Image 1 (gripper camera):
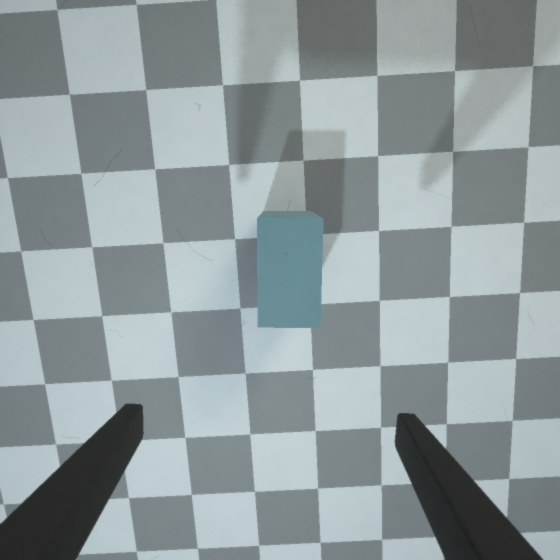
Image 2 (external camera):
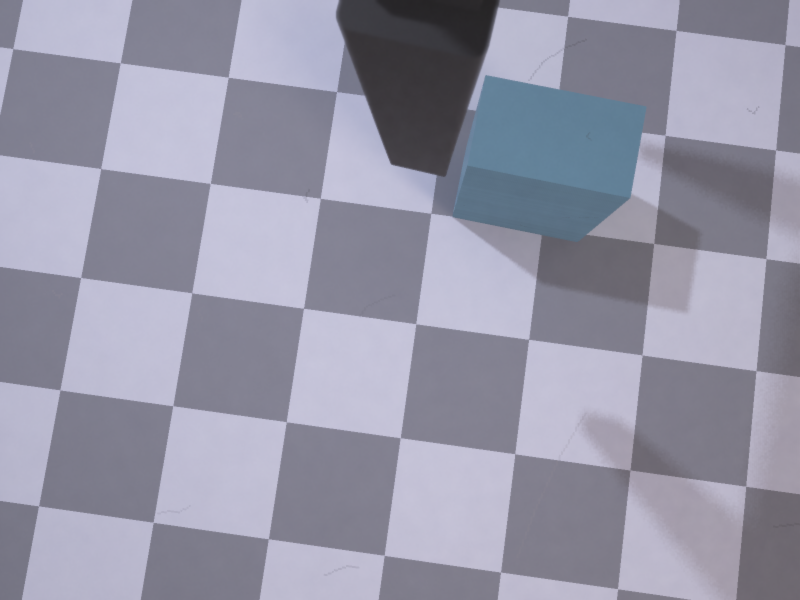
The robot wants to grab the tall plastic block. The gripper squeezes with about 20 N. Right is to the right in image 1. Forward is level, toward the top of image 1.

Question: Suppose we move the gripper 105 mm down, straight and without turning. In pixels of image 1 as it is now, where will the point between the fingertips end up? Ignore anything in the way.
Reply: (274, 325)

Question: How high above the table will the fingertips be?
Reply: 39 mm

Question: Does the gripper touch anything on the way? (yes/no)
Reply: no
